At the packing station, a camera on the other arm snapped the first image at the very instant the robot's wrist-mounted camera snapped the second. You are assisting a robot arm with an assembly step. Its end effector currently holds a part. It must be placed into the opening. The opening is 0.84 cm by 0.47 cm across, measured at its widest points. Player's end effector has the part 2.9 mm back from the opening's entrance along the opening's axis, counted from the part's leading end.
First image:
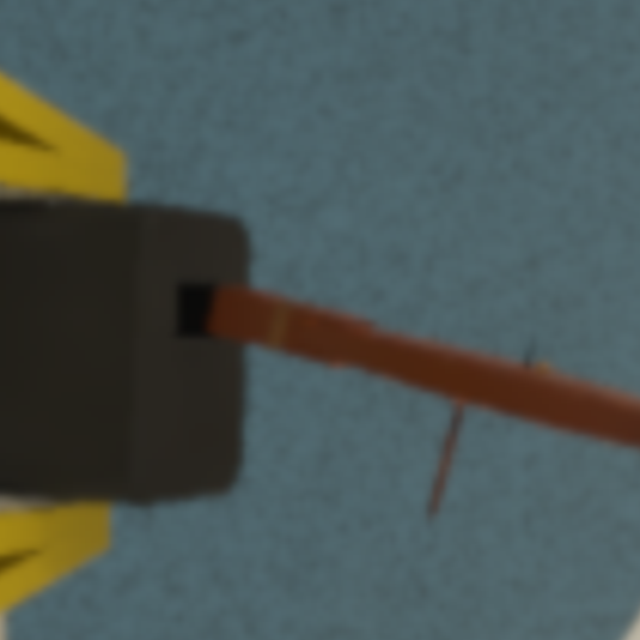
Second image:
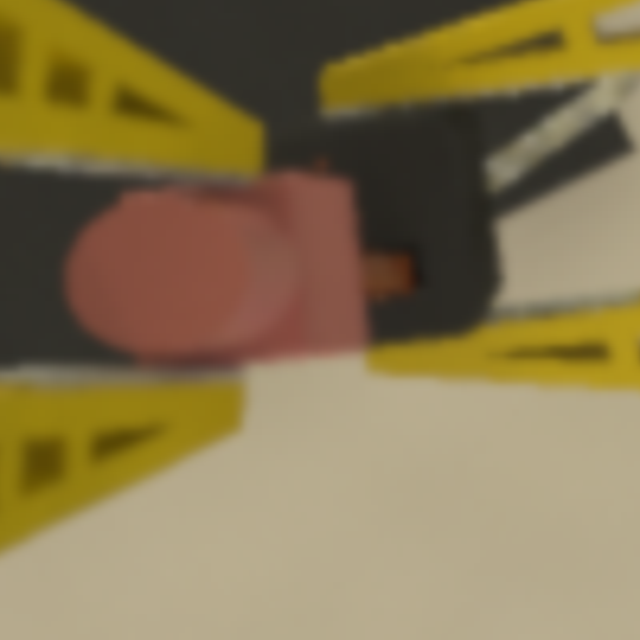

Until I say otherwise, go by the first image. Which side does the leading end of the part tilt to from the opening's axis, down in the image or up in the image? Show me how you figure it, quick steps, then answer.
Leading end at (230, 309)
30 mm back along its center line: (578, 406)
If it were straight, that would be at (590, 322)
The difference has a component of 84.3 px down in the image
At about 12.83 px/mm, that's 84.3 / 12.83 = 6.6 mm
Its rear end leans asin(6.6 / 30) = 13° that way, so its leading end points up in the image
Final answer: Up

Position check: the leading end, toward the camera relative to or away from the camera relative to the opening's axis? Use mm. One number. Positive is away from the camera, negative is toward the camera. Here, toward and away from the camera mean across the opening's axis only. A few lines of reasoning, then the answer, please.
The first image: leading end at (230, 309), opening at (197, 310)
The second image: leading end at (377, 278), opening at (382, 271)
Let g be the gap along the axis, d the offset away from the first image's camera, and s the offset downward in the first image
s ≈ -0.2 mm
In the first image it looks 2.7 mm out along the axis: 0.92 g + 0.39 d = 2.7
In the second image it looks 0.1 mm across the axis (right is positive): -0.65 d - 0.76 s = 0.1
Solving: g = 2.9 mm, d = 0.1 mm
Final answer: +0.1

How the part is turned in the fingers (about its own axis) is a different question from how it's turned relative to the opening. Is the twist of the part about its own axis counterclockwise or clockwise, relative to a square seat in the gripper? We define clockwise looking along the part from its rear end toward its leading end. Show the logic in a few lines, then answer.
Across its leading end, its midline runs from (224, 332) to (235, 286)
Square in the fingers, that would run from (222, 331) to (237, 286)
So it's rolled about 10° counterclockwise
Final answer: Counterclockwise
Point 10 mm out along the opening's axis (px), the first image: (310, 314)
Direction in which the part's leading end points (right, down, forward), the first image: [-0.88, -0.25, 0.41]
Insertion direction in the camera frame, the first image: [-0.91, -0.03, 0.42]
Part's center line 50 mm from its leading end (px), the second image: (253, 276)
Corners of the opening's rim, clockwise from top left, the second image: (341, 255), (416, 246), (423, 288), (348, 296)
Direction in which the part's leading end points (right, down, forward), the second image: [0.27, 0.01, 0.96]
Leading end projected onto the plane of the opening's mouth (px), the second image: (382, 273)
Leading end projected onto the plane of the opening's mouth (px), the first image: (197, 308)
